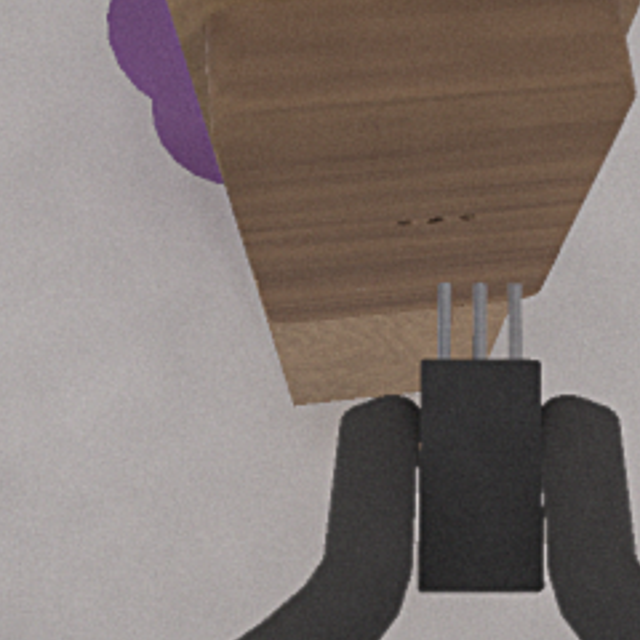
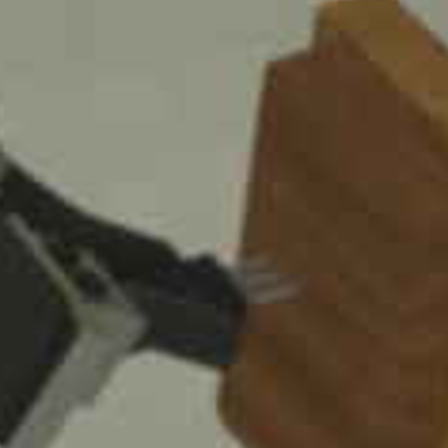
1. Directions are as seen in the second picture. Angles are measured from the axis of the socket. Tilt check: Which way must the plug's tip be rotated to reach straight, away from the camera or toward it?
The tip must be rotated 5.4° away from the camera.

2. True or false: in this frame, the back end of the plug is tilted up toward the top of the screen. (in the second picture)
True

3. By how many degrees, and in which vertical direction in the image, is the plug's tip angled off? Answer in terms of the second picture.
5.1° down

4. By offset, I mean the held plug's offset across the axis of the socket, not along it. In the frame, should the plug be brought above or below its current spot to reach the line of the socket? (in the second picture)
Below

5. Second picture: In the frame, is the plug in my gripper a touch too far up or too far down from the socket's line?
up

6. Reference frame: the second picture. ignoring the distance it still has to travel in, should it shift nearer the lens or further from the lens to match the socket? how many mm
further from the lens, 11.2 mm

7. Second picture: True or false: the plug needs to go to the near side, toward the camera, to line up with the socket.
False
